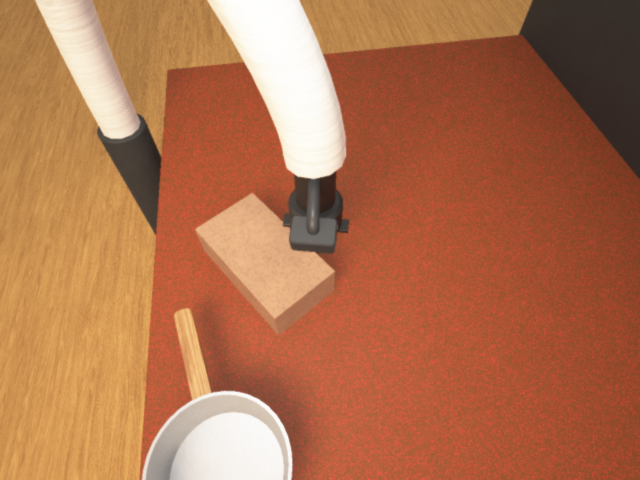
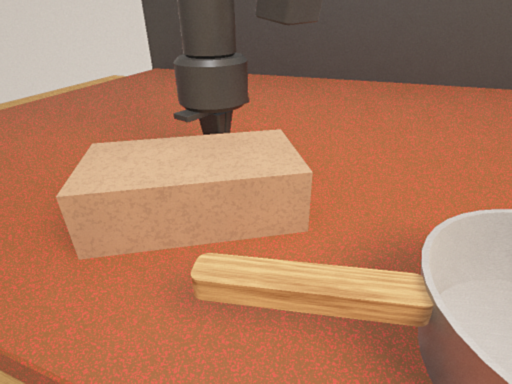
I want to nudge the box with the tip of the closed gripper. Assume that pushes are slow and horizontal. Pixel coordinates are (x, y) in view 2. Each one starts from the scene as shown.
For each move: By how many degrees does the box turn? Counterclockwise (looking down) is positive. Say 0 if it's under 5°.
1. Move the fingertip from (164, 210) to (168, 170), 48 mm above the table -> -21
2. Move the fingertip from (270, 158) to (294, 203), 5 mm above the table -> -31
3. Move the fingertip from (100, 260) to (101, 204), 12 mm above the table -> -33
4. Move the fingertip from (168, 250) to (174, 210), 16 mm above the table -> -15
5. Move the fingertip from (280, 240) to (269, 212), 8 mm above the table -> 17
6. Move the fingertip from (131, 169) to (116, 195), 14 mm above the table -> 18
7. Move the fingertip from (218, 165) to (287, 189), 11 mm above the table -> -27
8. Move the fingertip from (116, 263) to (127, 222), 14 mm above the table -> -16
